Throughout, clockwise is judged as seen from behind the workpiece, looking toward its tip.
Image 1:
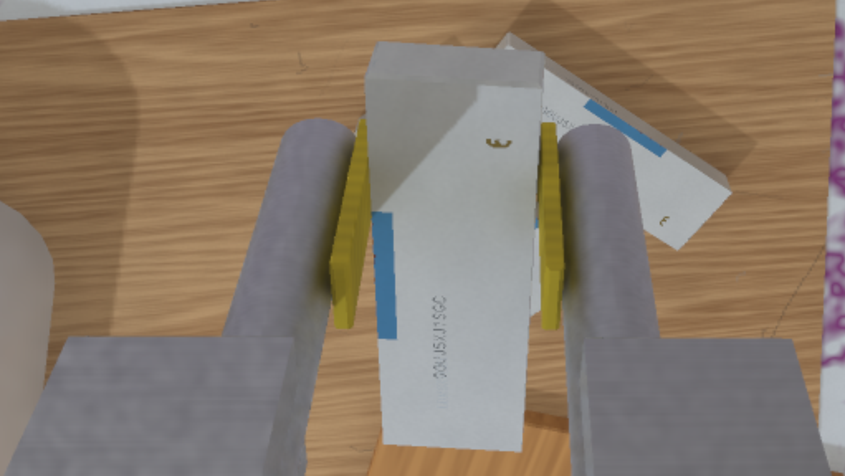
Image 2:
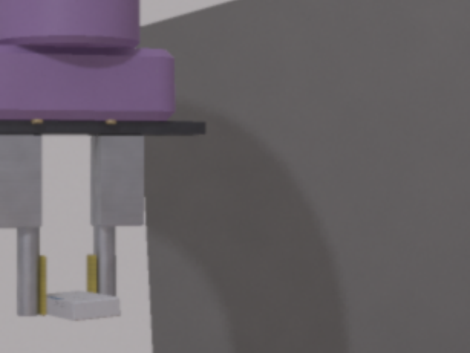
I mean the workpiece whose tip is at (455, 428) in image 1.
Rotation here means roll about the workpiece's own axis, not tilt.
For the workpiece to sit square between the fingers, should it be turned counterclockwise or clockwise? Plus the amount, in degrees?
4° counterclockwise

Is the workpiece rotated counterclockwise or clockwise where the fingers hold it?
clockwise
